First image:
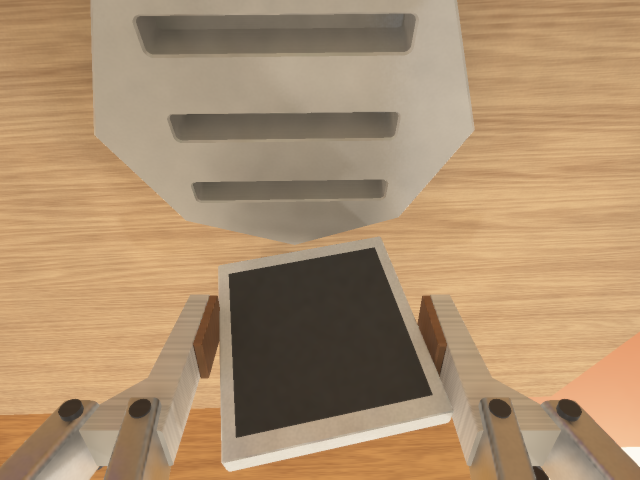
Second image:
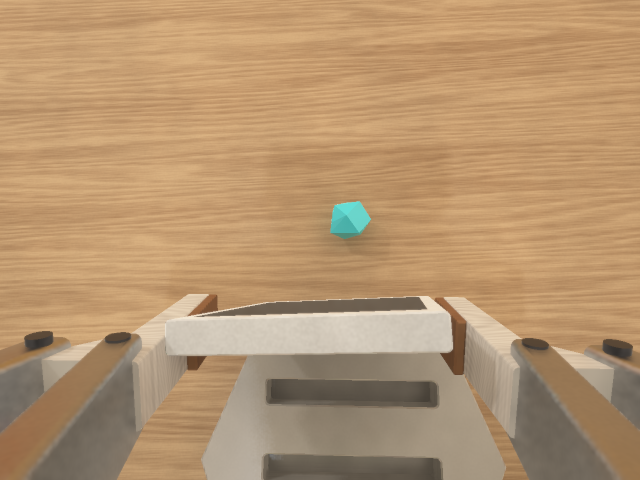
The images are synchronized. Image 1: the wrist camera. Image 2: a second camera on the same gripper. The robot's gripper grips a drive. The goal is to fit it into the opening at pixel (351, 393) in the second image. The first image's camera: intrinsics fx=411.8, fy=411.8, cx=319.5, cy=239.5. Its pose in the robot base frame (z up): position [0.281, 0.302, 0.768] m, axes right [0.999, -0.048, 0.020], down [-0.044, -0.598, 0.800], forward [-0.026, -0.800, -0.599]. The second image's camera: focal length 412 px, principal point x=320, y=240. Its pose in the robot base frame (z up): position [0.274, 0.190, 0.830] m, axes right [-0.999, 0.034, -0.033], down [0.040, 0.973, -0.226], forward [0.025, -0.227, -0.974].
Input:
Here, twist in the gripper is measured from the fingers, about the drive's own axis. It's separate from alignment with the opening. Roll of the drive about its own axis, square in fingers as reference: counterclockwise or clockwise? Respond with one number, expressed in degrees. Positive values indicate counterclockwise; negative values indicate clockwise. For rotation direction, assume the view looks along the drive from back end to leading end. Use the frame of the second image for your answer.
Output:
+3
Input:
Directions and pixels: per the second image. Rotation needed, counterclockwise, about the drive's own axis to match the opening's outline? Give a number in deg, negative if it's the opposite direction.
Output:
-3
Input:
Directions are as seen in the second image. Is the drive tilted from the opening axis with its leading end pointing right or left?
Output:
Right
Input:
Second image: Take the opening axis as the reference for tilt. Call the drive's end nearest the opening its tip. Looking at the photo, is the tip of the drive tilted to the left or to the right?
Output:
To the right.
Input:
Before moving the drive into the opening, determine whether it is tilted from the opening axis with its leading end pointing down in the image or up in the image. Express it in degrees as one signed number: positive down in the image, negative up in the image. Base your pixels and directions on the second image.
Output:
-8
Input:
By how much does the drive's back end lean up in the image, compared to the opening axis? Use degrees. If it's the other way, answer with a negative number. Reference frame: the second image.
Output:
-8
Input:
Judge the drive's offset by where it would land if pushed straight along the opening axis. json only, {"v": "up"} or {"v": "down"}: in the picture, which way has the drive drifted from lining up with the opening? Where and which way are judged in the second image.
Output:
{"v": "up"}
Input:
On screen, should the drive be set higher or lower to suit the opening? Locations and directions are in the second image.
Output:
lower
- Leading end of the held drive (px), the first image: x=301, y=257
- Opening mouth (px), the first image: x=290, y=191
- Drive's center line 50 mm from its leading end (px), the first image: x=330, y=390
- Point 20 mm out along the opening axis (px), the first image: x=288, y=243
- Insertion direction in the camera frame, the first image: [-0.02, -0.80, 0.60]
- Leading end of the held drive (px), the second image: x=344, y=310
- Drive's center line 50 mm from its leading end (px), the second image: x=312, y=327
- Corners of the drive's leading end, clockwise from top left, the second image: x=264, y=302, x=430, y=295, x=431, y=318, x=264, y=323
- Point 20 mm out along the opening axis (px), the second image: x=354, y=402
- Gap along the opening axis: 5.5 mm
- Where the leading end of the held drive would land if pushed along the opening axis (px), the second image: x=344, y=310
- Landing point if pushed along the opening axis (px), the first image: x=301, y=244
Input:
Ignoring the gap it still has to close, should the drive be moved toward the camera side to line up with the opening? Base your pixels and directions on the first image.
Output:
Yes
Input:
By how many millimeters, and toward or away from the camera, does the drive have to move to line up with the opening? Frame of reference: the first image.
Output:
27.7 mm toward the camera.
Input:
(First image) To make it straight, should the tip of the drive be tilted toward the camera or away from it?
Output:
The tip should be tilted 9° toward the camera.
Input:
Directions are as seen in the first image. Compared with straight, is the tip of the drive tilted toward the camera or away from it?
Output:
The tip is tilted 9° away from the camera.
